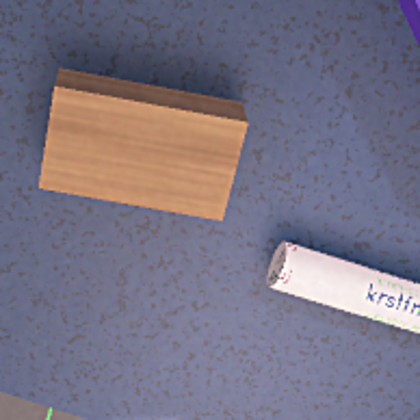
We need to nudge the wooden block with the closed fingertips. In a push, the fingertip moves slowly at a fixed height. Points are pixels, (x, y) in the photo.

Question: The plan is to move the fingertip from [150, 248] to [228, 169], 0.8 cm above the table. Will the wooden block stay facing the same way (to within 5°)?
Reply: No
